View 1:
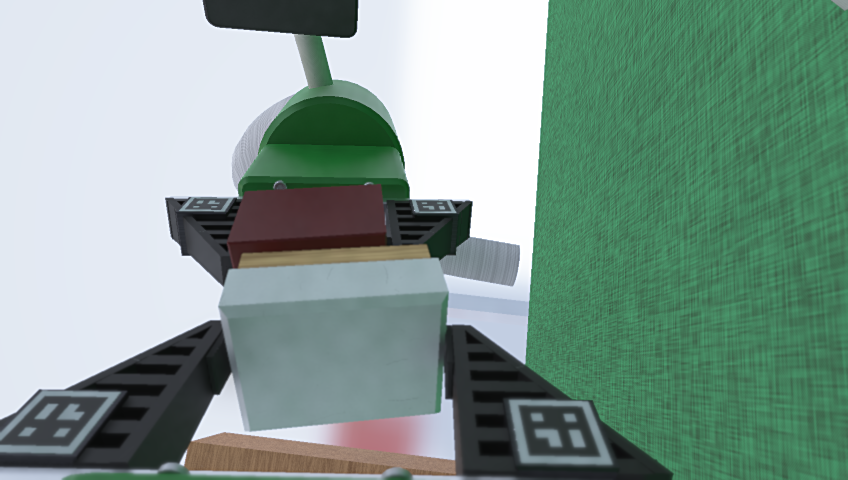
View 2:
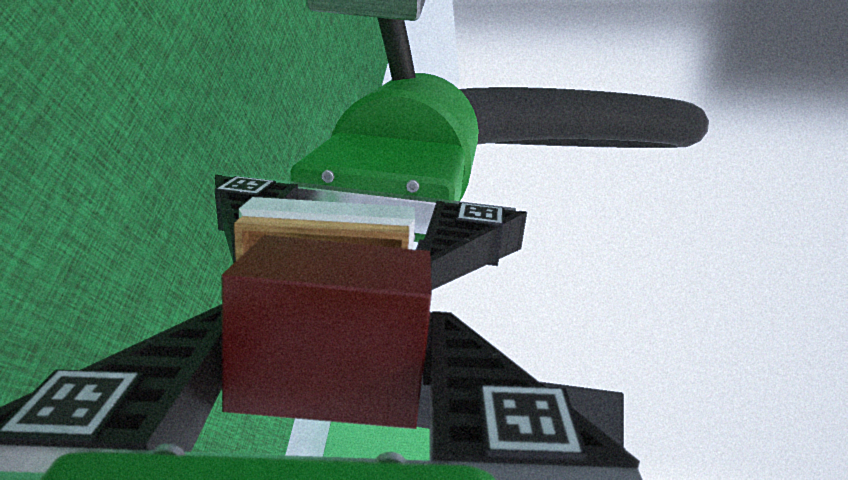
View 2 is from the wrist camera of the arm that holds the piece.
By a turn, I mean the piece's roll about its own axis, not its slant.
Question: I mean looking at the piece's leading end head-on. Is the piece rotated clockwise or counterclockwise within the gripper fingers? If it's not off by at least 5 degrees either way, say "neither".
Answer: neither
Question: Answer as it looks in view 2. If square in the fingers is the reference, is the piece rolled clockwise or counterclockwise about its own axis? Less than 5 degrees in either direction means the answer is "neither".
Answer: neither
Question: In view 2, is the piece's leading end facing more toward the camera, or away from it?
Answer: away
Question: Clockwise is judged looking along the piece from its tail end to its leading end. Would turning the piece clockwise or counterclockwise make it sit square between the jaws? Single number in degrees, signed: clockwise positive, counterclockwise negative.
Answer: -4
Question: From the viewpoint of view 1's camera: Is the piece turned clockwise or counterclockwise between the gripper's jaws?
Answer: counterclockwise
